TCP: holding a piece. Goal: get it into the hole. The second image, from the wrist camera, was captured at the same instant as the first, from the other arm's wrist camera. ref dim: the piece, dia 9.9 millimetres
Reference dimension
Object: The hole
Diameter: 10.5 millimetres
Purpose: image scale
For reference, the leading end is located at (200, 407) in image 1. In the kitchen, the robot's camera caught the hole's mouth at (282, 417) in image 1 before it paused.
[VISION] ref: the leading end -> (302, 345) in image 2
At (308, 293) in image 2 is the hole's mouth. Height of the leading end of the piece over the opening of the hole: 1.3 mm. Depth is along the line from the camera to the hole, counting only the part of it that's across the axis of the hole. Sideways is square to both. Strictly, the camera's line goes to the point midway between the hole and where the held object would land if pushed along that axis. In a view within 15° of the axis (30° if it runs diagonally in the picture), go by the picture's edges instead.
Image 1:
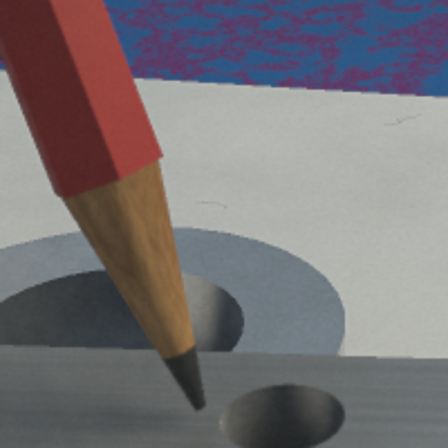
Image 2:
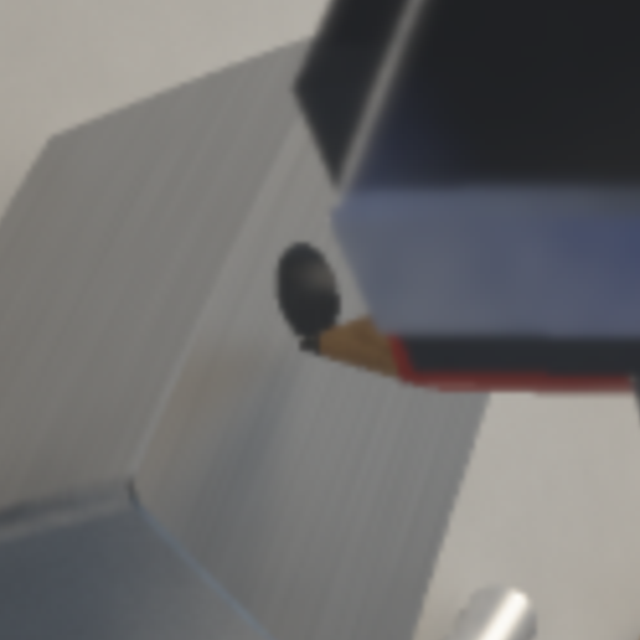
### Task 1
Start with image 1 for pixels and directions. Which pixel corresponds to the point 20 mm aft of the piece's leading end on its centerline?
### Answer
(114, 189)

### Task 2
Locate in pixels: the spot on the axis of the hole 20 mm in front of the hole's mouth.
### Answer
(278, 201)

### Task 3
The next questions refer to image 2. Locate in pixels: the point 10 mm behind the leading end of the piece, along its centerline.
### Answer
(359, 343)

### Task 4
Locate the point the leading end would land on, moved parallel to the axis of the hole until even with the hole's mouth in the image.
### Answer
(291, 348)

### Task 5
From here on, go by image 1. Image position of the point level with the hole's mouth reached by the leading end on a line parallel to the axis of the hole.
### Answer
(201, 421)

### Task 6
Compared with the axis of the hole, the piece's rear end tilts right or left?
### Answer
left

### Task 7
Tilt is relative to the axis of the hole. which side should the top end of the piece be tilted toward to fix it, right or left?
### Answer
right

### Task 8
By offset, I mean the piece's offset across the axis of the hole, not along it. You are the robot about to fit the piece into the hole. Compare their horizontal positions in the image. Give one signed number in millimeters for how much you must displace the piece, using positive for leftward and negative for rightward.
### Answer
-6.8 mm

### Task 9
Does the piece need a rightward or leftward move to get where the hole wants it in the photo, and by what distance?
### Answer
Rightward, 6.8 mm

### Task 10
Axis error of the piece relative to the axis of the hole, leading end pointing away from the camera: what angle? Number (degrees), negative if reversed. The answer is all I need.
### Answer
-14
